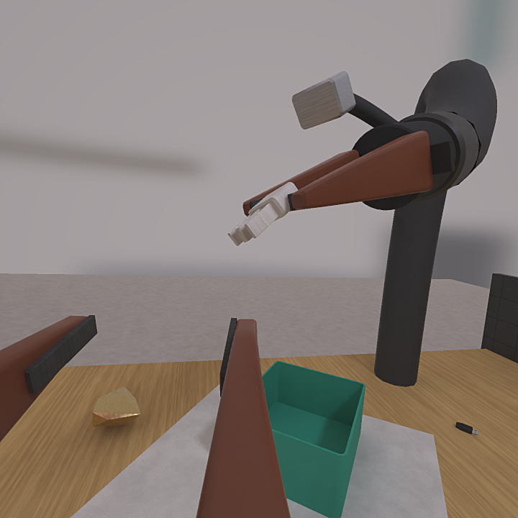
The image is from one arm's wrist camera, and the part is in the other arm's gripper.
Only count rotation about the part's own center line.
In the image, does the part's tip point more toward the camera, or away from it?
Toward
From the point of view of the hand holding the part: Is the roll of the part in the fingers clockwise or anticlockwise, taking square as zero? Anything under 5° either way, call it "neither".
Clockwise
